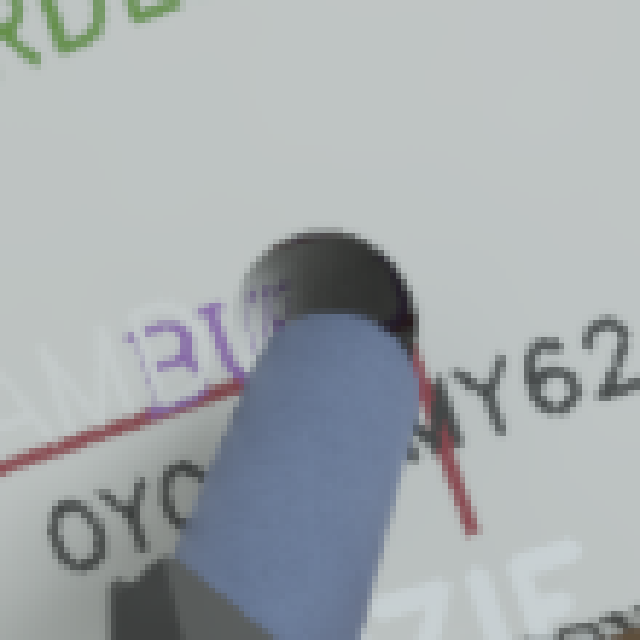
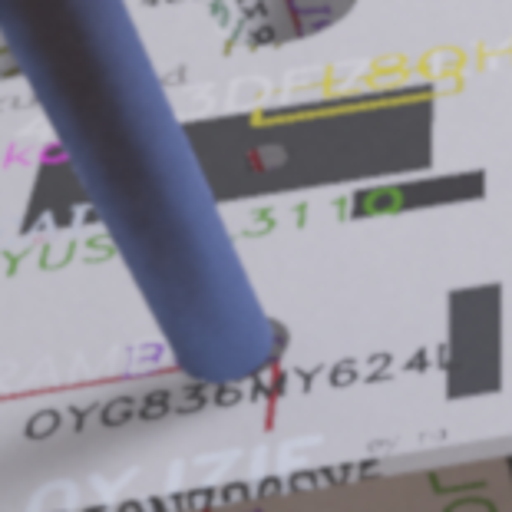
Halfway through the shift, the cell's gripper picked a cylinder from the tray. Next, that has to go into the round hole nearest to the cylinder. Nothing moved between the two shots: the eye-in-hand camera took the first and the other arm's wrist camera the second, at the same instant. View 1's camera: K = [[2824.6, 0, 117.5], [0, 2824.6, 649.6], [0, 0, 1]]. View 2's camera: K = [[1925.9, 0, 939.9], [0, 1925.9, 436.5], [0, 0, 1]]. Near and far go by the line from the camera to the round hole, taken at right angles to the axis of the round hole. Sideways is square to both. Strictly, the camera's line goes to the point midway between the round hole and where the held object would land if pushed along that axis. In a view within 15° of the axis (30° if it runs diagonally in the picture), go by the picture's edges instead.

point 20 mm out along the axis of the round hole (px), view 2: (159, 169)
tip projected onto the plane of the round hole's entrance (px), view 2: (236, 371)
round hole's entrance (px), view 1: (324, 325)
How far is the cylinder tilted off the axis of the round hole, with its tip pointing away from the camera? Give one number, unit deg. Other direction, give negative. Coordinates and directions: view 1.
2.9
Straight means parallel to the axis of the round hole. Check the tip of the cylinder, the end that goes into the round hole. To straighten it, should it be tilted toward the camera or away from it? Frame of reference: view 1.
Toward the camera
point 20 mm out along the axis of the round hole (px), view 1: (203, 368)
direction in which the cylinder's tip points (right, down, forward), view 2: [-0.03, 0.54, 0.84]
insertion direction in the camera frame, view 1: [0.33, -0.20, 0.92]
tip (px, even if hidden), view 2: (225, 346)
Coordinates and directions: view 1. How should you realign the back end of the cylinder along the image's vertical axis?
Tilt it up
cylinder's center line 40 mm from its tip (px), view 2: (67, 24)
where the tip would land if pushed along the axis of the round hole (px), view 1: (349, 385)
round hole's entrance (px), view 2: (237, 349)
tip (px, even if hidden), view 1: (334, 392)
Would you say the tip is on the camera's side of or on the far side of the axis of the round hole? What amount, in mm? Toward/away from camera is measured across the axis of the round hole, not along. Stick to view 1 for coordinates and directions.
camera's side, 0.1 mm
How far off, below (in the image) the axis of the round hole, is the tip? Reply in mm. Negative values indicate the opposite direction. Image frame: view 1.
3.2
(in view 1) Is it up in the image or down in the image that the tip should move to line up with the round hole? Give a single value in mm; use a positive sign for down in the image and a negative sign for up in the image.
-3.2
